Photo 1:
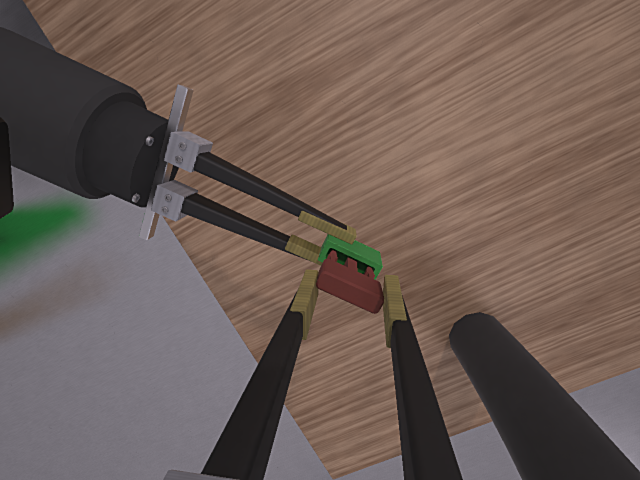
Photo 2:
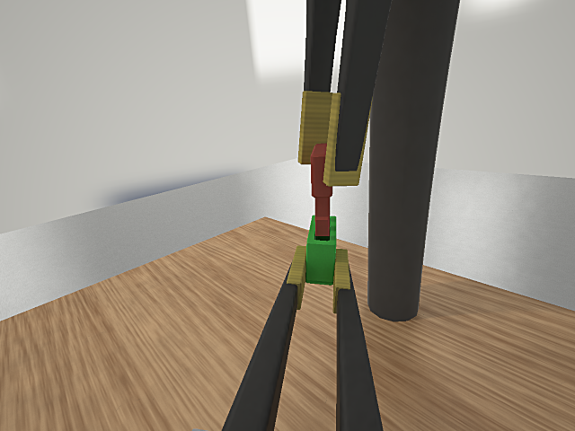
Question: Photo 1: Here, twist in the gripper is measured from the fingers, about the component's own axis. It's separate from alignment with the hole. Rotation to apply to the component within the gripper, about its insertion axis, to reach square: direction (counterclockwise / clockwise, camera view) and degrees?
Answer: counterclockwise, 23°

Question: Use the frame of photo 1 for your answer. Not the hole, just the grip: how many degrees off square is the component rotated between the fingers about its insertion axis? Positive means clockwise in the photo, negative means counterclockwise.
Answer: 23°

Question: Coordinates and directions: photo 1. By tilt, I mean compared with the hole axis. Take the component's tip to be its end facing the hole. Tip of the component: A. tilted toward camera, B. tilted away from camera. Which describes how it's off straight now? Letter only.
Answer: B

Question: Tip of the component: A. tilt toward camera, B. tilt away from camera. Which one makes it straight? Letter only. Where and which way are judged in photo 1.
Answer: A

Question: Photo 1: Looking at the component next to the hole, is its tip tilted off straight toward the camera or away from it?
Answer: Its tip is tilted off away from the camera.
